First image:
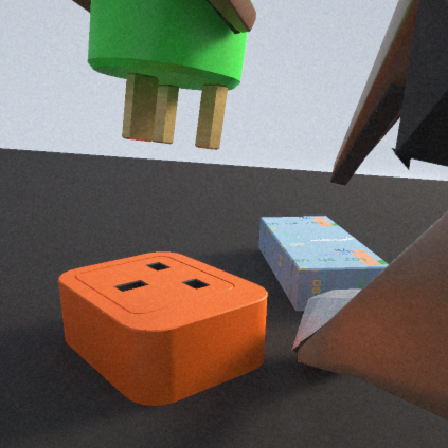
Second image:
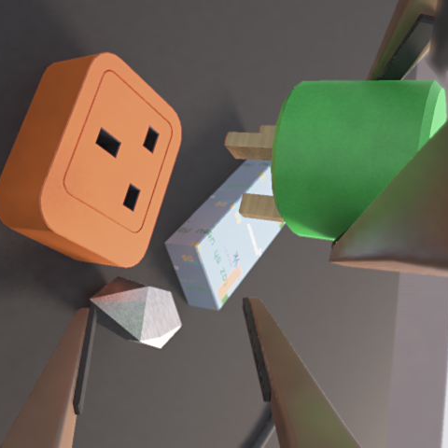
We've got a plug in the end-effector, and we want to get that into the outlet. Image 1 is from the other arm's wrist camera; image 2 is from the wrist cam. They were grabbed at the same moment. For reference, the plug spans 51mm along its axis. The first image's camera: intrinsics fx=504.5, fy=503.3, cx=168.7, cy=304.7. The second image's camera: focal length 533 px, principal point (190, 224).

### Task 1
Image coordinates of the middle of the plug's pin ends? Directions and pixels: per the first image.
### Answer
(158, 142)
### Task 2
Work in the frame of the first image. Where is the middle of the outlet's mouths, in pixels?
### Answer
(151, 280)
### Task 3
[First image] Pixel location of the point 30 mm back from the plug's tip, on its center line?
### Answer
(169, 29)
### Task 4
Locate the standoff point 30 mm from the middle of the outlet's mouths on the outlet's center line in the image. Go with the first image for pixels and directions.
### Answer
(147, 186)
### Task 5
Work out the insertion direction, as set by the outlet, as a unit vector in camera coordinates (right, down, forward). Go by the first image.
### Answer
[0.03, 0.92, 0.39]
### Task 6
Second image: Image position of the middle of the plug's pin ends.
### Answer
(240, 157)
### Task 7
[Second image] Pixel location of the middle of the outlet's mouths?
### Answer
(123, 154)
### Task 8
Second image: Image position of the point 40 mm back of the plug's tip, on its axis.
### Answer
(387, 167)
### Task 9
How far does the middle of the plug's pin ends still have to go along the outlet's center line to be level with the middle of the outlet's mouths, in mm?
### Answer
42 mm
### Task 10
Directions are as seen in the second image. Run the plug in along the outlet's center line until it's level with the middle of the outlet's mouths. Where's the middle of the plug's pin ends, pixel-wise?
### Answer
(132, 160)
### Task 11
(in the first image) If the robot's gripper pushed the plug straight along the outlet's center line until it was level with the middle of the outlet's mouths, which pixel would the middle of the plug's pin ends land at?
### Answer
(162, 277)
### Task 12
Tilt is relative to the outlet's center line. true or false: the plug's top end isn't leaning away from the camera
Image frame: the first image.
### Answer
false
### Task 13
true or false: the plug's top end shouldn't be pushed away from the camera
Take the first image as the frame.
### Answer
true
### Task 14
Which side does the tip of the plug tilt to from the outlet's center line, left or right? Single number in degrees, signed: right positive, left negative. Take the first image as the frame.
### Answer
-8
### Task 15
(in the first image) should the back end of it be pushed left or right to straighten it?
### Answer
left
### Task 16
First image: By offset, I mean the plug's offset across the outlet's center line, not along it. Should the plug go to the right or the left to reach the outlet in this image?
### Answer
The left
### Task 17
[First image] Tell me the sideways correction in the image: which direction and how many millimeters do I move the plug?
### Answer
Left, 4 mm
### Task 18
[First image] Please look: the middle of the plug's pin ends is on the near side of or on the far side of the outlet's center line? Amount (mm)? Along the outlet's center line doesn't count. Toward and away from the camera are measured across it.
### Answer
Far side, 2 mm
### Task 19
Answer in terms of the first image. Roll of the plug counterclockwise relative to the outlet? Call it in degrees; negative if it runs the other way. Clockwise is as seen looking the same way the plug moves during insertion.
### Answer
+3
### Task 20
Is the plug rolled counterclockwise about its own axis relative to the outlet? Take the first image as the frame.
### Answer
Yes
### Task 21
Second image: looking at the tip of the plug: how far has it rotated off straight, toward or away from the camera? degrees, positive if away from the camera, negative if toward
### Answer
-8°
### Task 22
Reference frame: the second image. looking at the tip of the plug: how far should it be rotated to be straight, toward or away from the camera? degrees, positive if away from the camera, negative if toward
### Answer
+8°
